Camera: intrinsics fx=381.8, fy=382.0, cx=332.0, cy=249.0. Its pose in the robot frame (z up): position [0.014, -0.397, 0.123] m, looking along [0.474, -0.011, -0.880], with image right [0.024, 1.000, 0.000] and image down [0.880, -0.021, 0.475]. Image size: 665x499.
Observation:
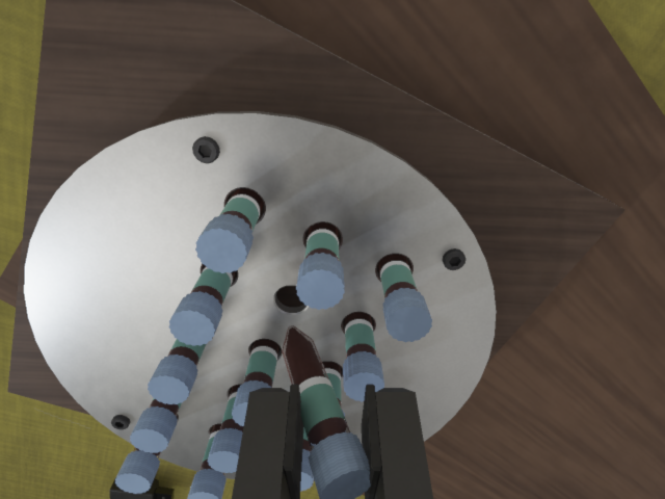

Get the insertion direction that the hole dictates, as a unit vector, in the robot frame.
[0.00, 0.00, -1.00]

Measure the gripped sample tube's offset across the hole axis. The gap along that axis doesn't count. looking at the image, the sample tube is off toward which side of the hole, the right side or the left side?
the right side

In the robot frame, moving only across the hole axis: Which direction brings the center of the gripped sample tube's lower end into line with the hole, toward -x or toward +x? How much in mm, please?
-x, 0.2 mm

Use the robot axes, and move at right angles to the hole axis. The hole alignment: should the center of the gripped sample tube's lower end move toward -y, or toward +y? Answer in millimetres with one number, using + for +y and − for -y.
-1.1

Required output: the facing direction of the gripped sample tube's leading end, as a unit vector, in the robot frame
[-0.07, -0.32, -0.95]

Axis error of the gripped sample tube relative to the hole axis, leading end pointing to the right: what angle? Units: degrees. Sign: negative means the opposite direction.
-19

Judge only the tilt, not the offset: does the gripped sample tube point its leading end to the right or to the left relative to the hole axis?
Left
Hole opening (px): (291, 300)
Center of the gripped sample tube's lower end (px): (291, 328)
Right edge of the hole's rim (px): (308, 302)
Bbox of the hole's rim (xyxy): [274, 286, 308, 313]
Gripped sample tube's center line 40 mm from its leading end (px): (343, 476)
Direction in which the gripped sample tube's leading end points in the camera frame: [-0.32, -0.50, 0.80]
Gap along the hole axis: 12.1 mm
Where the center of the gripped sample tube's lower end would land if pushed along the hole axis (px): (295, 300)
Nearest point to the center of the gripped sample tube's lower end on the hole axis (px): (287, 327)
